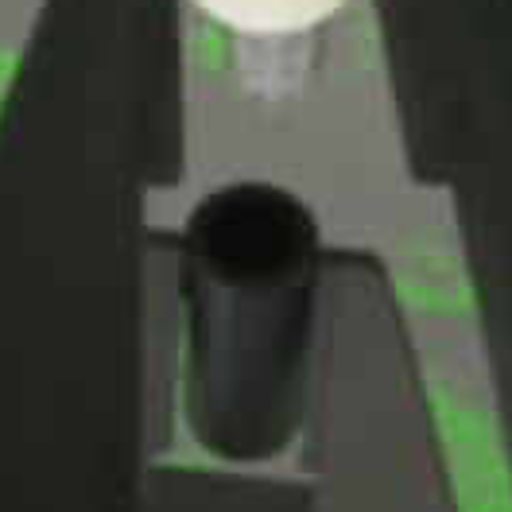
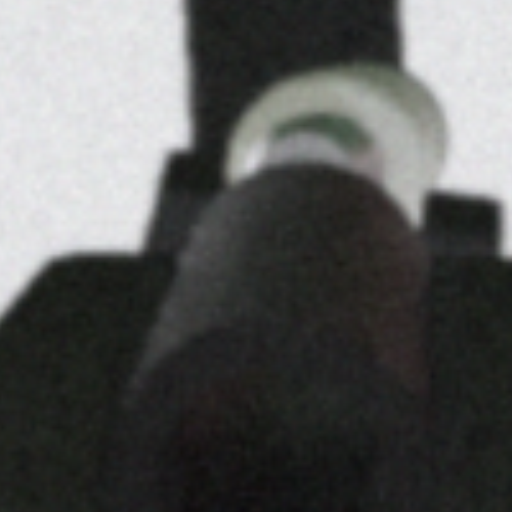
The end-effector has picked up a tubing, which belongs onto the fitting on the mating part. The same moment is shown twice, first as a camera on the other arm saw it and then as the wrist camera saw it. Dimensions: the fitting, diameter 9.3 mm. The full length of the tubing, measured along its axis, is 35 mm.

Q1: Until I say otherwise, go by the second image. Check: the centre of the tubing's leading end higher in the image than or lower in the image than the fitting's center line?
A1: Lower

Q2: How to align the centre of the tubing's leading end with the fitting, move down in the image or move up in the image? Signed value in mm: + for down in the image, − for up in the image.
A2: -3.6

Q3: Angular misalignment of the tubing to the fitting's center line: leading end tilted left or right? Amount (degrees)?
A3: Left, 2°

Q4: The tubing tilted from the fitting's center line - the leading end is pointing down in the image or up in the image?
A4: Up

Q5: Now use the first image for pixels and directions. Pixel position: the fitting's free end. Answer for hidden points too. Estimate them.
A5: (274, 74)

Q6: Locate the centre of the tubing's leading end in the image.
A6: (252, 236)

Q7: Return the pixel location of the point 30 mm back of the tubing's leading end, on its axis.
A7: (244, 385)

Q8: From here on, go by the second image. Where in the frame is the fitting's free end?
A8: (305, 187)

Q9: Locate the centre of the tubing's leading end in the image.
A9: (306, 279)

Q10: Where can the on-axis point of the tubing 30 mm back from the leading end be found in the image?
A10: (277, 440)

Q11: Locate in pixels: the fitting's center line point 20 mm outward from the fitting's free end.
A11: (276, 208)

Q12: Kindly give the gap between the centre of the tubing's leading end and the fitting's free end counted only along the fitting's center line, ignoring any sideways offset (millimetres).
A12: 26.4 mm

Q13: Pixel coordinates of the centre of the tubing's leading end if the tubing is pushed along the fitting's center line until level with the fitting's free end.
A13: (339, 240)

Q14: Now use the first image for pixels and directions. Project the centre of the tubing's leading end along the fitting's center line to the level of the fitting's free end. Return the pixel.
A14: (244, 105)

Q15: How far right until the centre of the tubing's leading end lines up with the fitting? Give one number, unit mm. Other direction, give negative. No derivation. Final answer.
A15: 2.9

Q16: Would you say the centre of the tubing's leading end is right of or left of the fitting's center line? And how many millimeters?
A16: Left, 2.9 mm
